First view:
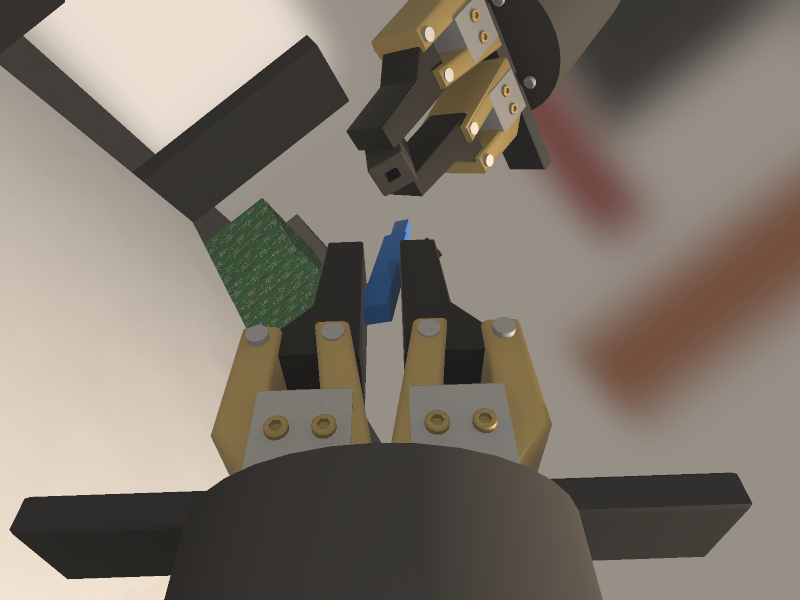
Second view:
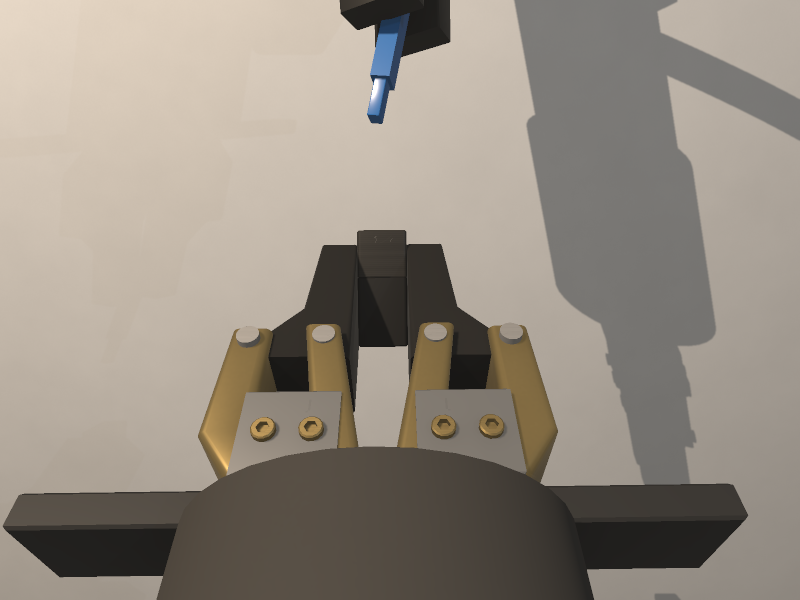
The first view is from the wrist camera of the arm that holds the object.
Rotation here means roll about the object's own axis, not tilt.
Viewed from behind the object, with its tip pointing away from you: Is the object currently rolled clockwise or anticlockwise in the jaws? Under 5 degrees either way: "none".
Anticlockwise
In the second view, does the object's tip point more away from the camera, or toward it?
Toward
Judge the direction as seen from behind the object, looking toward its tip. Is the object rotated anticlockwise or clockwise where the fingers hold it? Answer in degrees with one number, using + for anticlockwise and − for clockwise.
15
